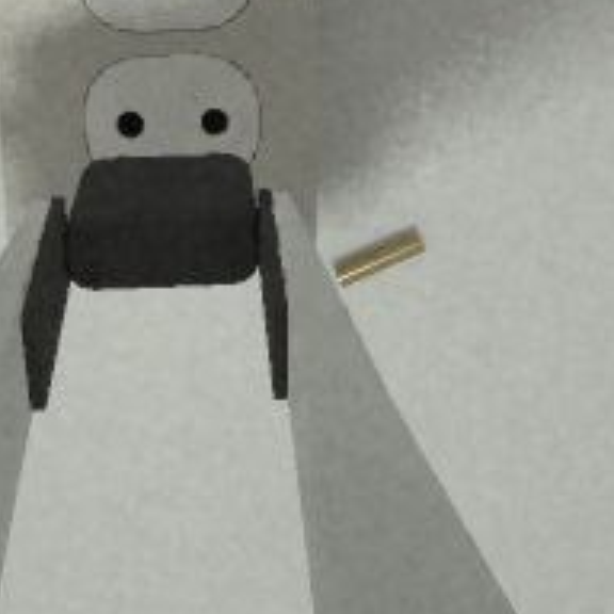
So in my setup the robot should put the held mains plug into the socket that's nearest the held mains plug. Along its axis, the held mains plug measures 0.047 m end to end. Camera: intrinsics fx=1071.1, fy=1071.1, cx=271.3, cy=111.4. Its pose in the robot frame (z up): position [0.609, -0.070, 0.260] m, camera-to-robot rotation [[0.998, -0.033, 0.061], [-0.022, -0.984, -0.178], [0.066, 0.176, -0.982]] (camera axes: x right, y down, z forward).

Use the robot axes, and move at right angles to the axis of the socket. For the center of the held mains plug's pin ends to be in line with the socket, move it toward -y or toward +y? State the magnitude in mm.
2 mm +y
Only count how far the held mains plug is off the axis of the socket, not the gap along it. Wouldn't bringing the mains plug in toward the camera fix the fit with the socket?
Yes
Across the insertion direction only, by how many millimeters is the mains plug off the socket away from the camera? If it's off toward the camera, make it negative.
+2 mm
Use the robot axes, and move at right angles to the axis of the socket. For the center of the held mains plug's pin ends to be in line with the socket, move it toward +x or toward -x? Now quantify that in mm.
0 mm
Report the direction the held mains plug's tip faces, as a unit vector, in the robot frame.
[0.00, 0.10, -0.99]
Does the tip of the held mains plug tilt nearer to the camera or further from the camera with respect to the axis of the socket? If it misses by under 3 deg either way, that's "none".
none
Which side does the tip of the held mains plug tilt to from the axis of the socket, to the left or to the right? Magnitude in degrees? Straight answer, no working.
0.0 deg
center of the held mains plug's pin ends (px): (169, 162)
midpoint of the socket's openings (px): (172, 123)
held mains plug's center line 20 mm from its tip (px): (166, 196)
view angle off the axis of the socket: 16.7 deg
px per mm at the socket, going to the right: 4.5
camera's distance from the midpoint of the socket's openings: 24.2 cm
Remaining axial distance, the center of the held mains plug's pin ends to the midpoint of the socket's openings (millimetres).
Can't tell exactly at this size: about 17 to 42 mm. A closer look would settle it.
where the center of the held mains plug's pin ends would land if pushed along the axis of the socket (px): (171, 133)
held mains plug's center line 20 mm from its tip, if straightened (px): (166, 196)
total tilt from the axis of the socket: 0.0 deg
